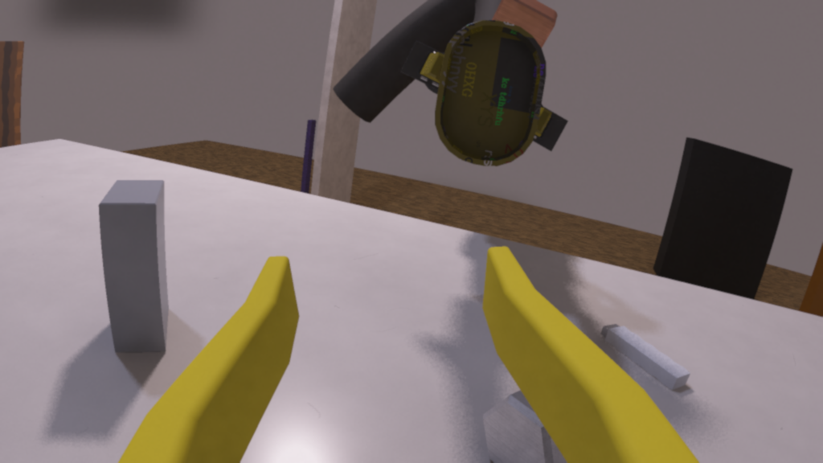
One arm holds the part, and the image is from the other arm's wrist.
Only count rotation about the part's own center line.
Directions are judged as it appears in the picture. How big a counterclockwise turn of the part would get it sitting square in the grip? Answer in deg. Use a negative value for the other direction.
-18

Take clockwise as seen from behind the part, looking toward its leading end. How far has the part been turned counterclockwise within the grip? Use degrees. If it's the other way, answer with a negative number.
-18

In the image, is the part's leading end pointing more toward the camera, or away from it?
Toward

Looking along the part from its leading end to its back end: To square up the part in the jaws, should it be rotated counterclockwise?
No
